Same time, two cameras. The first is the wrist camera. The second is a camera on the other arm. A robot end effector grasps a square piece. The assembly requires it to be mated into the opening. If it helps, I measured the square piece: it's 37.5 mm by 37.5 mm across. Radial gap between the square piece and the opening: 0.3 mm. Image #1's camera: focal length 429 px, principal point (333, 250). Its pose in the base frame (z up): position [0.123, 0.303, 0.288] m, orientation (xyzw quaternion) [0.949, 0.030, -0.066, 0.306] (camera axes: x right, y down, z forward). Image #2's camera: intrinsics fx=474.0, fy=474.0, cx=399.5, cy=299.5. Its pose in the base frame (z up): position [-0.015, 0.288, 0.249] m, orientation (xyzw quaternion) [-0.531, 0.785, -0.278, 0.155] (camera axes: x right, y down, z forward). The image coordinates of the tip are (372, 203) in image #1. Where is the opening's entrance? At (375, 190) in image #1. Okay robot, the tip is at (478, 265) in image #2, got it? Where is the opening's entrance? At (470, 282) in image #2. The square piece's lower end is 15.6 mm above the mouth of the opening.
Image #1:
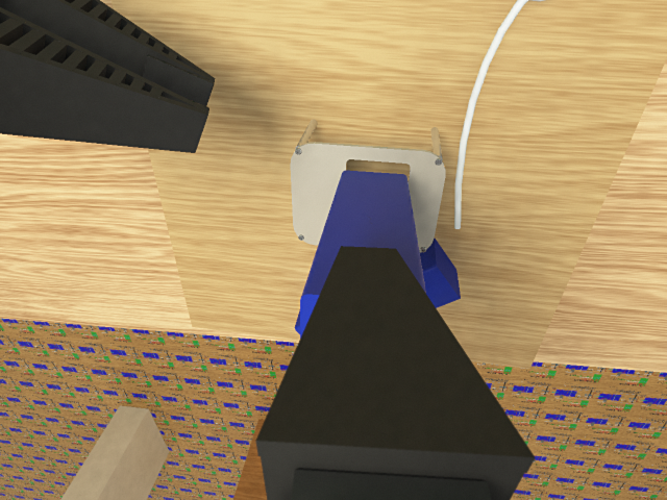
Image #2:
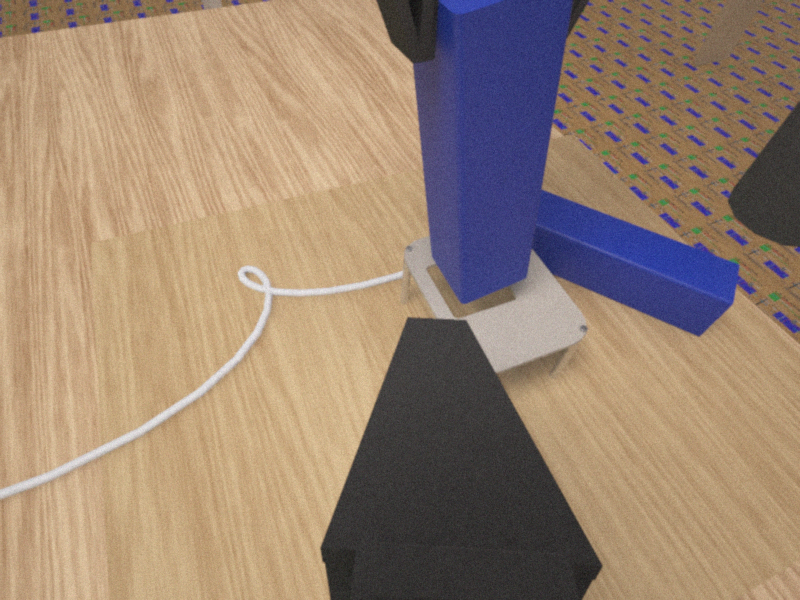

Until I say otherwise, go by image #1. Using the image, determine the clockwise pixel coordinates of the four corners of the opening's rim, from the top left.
(346, 159), (410, 163), (403, 219), (344, 214)
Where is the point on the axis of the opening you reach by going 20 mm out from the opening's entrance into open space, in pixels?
(373, 206)
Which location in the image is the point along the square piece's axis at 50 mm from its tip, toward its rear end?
(369, 238)
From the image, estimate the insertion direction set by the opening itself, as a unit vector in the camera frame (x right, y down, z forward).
[0.14, -0.58, 0.80]
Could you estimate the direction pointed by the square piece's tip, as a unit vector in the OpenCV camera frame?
[0.11, -0.43, 0.89]
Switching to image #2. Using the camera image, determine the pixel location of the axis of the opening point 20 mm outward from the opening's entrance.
(477, 258)
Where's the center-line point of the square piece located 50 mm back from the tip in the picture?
(479, 192)
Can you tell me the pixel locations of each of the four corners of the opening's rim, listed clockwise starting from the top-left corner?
(424, 267), (484, 249), (518, 298), (455, 319)
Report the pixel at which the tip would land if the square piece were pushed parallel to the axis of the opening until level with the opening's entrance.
(472, 284)
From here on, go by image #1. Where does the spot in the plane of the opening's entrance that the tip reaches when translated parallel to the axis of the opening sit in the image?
(373, 191)
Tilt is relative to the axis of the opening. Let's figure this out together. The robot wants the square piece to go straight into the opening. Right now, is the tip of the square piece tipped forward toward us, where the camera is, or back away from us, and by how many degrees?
Back away from us, 10 degrees.
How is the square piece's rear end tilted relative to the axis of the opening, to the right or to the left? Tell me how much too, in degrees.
Right, 1 degree
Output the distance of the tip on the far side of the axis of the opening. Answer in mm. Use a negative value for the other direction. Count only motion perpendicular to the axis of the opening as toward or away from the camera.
0.7
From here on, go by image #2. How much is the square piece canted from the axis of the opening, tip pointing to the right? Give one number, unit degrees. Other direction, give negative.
9
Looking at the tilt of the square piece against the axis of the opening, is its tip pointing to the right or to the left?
Right
